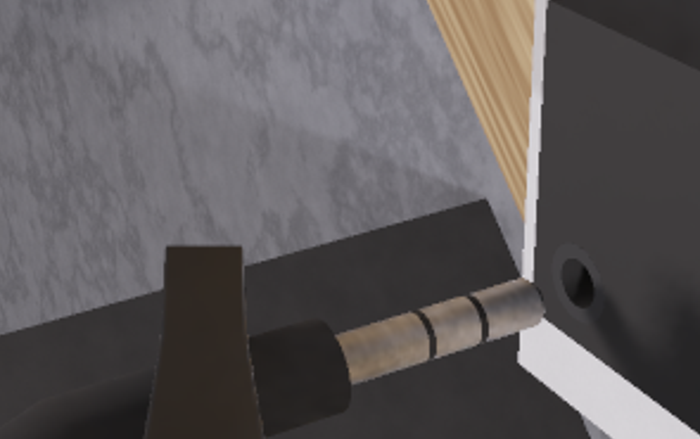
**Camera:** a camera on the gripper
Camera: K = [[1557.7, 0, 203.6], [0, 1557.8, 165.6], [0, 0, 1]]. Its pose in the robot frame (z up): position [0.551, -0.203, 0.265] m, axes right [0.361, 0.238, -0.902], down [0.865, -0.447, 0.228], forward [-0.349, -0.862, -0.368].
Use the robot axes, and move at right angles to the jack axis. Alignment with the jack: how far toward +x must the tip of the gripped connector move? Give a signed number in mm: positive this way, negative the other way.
-0.7

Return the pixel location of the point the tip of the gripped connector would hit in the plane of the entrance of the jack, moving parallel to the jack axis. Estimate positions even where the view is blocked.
(583, 284)

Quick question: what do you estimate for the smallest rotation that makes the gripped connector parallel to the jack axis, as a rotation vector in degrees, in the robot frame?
[-1, 0, 0]

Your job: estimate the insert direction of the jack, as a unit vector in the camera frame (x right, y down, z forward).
[0.90, -0.23, 0.37]

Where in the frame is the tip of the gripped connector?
(534, 300)

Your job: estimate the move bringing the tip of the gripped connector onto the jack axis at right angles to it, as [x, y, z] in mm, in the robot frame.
[-0.7, -1.1, 0.0]

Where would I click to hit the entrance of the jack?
(577, 283)

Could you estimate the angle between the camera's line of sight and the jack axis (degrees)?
56.7°

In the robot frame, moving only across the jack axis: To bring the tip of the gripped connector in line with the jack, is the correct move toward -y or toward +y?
-y

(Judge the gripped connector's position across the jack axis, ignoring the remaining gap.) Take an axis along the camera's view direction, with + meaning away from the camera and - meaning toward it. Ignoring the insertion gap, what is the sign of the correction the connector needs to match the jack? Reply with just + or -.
+

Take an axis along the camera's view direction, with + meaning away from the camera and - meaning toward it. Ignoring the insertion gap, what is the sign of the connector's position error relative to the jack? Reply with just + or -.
-

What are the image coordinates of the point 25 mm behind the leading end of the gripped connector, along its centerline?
(363, 353)

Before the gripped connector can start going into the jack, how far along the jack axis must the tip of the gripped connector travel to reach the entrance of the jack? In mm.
7.7 mm

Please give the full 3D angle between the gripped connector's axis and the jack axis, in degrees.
1.4°
